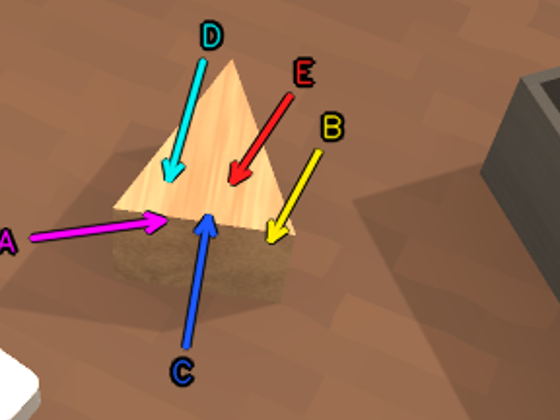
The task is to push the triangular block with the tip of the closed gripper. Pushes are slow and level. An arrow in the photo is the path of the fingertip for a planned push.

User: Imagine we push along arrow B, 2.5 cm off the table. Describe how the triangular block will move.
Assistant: It slides, and turns clockwise by about 20° (seen from above).

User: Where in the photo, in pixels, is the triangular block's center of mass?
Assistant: [209, 201]

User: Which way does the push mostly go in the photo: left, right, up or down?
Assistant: down

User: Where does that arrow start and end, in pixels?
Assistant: From [318, 151] to [270, 240]
